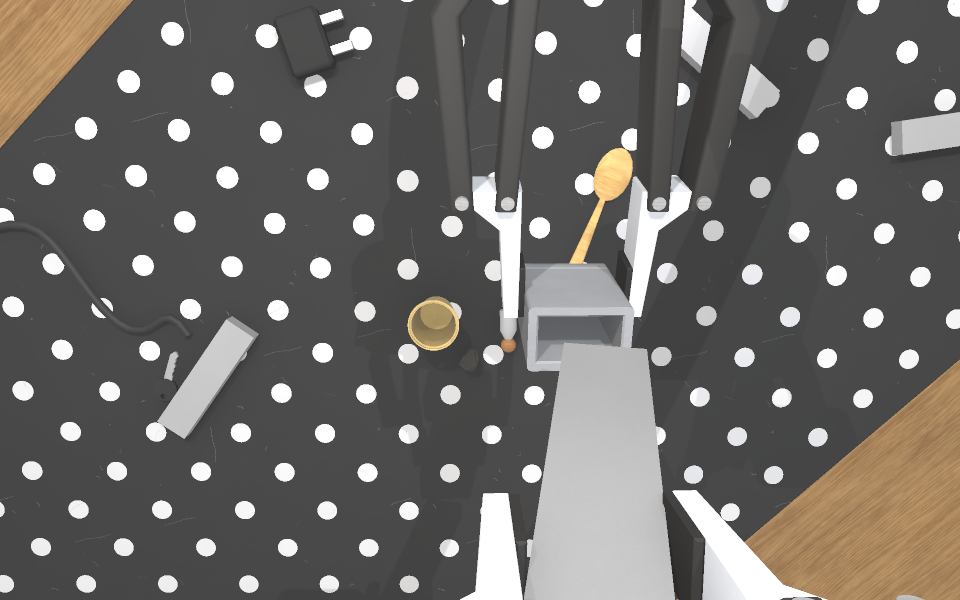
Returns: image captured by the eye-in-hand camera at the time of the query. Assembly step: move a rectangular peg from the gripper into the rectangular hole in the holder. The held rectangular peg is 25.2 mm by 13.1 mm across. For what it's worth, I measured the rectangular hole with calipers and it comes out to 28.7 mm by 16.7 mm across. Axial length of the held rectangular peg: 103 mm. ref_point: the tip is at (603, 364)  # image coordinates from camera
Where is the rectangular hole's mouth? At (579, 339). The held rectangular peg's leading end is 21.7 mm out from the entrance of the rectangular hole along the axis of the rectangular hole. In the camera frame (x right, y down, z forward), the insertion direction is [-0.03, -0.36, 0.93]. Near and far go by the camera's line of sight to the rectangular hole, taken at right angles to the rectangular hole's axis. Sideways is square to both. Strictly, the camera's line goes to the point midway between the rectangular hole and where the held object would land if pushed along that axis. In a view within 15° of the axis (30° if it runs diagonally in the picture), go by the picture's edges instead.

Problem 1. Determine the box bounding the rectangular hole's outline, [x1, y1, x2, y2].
[537, 316, 623, 362]

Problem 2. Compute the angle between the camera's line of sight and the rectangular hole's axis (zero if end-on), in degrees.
26°

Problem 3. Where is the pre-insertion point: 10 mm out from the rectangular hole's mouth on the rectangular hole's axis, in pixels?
(584, 352)

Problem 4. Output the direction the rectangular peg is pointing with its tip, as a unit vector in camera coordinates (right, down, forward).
[0.17, -0.36, 0.92]

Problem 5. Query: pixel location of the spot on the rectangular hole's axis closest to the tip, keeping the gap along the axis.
(591, 368)

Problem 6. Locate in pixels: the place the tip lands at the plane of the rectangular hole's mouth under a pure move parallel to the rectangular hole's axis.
(591, 336)

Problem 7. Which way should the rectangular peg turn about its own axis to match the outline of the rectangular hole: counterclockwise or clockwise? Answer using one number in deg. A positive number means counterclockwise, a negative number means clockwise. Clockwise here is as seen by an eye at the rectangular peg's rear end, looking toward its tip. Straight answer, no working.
0

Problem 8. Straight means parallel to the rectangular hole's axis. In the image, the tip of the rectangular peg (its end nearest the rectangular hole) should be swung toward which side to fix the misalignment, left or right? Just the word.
left

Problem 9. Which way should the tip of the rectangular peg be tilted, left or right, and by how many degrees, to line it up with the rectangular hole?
Left, 11 degrees

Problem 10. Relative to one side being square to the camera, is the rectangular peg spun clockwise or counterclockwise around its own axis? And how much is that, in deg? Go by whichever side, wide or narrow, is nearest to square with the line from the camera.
clockwise, 3°
